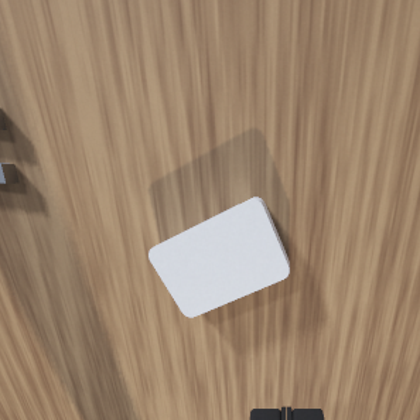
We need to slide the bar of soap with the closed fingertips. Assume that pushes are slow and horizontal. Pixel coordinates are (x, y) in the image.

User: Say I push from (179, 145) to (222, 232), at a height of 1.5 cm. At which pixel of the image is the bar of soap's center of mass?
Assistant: (222, 259)

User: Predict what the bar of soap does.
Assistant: It slides, and turns clockwise by about 20° (seen from above).
